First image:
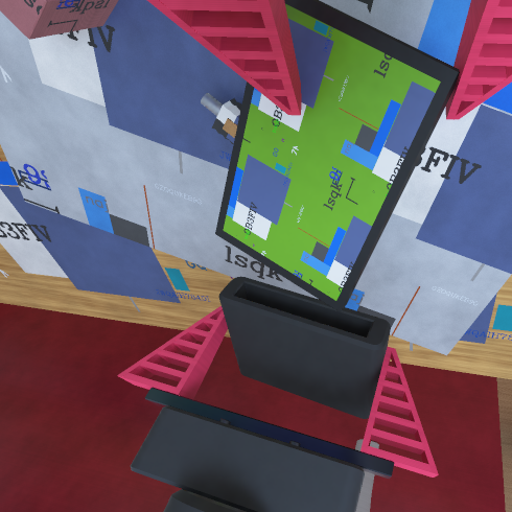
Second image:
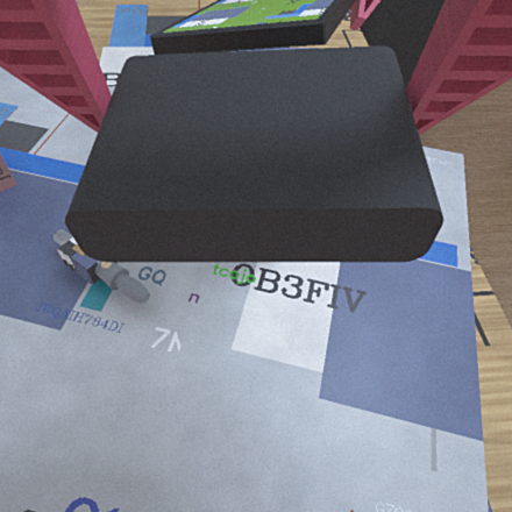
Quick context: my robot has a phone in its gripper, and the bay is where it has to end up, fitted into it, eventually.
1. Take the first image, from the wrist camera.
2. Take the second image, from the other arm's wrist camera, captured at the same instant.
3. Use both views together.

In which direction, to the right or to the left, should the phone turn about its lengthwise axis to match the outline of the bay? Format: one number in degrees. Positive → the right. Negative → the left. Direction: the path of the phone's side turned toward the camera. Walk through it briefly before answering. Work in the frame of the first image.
Across its leading end, its midline runs from x=221, y=233 to x=341, y=308
Matched to the bay, that would run from x=216, y=236 to x=344, y=304
So it's rolled about 7° to the left
Final answer: 7
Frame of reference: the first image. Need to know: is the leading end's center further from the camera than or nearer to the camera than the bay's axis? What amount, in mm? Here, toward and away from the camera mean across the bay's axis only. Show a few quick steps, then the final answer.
The first image: leading end at x=280, y=269, bay at x=301, y=307
The second image: leading end at x=231, y=40, bay at x=255, y=79
Let g be the gap along the axis, d the offset away from the first image's camera, and s the offset to the right in the first image
s ≈ -8.8 mm
In the first image it looks 18.3 mm out along the axis: 0.66 g + 0.75 d + 0.03 s = 18.3
In the second image it looks 12.3 mm out along the axis: 0.49 g - 0.78 d - 0.38 s = 12.3
Solving: g = 24.0 mm, d = 3.6 mm
Final answer: further, 3.6 mm
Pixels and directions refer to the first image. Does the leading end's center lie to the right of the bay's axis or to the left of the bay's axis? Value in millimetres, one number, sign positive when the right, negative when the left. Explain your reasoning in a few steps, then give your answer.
Leading end at x=280, y=269, bay at x=301, y=307
Gap along the axis ≈ 24.0 mm
Pushed straight in, it lands at x=284, y=304
Its miss has a component of 17.6 px to the left
Scale that way ≈ 2.0 px/mm
Offset = 17.6 / 2.0 = 8.8 mm
Final answer: -8.8
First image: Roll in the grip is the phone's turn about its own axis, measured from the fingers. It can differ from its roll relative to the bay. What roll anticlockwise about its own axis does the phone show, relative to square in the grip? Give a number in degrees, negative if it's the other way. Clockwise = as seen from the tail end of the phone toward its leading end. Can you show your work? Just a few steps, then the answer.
Across its leading end, its midline runs from x=221, y=233 to x=341, y=308
Square in the fingers, that would run from x=206, y=244 to x=348, y=293
So it's rolled about 22° clockwise
Final answer: -22
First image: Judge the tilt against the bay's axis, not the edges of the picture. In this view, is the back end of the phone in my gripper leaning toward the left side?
No
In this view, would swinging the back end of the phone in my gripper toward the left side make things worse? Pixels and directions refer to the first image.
No
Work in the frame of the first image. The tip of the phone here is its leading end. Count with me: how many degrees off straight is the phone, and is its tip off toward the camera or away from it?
3 degrees, toward the camera.
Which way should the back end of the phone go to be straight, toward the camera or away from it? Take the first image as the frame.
Toward the camera, by 3°.
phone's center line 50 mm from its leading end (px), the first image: x=312, y=174
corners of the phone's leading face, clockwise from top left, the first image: x=217, y=235, x=225, y=231, x=344, y=305, x=339, y=311
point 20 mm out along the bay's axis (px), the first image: x=300, y=279
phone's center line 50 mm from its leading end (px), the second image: x=268, y=13
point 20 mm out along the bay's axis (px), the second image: x=256, y=49
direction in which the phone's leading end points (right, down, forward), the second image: [-0.32, 0.67, -0.67]
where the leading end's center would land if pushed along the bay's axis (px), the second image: x=227, y=75
